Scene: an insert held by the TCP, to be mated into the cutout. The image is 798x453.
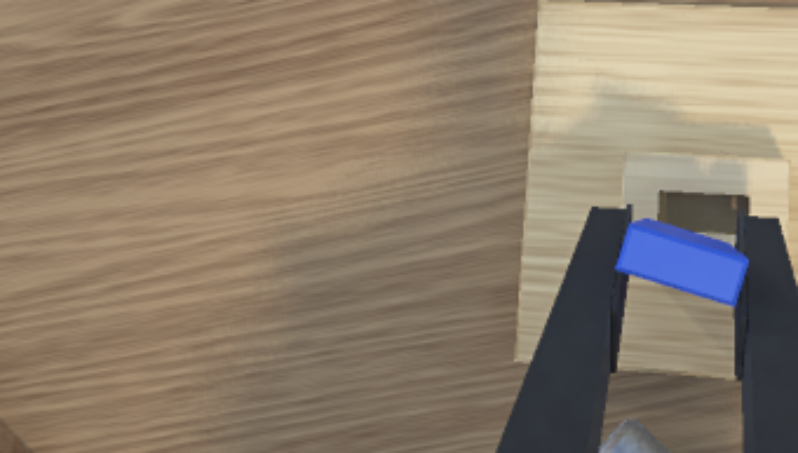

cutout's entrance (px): (703, 212)
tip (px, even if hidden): (683, 246)
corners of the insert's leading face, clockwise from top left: (648, 221), (725, 245), (717, 271), (640, 248)
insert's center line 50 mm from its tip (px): (682, 264)
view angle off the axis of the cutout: 4°
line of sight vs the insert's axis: 2°
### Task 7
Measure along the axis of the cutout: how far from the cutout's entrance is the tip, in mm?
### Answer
Hard to tell when looking along the axis: about 0 to 14 mm. A side view would settle it.
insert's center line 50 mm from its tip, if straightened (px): (648, 260)
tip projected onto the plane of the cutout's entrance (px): (683, 246)
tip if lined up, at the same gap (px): (703, 212)
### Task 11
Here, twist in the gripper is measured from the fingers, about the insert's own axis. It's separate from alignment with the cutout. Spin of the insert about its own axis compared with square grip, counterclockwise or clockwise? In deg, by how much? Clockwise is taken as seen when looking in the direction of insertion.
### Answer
clockwise, 14°
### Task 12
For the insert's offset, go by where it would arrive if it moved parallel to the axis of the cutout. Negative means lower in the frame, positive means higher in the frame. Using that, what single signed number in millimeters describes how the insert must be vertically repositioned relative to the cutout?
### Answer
+5.9 mm
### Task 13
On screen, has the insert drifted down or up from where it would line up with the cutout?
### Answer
Down
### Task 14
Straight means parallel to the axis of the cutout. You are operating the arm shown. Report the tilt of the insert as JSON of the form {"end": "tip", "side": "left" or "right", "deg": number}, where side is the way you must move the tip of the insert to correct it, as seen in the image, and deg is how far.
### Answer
{"end": "tip", "side": "right", "deg": 5}
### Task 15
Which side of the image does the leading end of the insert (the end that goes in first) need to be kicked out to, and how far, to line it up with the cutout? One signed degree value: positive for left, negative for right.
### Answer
-5°
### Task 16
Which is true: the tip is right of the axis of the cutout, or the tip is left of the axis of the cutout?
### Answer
left
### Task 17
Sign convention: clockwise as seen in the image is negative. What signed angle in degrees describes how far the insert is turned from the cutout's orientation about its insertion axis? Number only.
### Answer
-14
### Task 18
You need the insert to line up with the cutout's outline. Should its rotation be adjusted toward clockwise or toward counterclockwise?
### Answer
It should be adjusted toward counterclockwise.
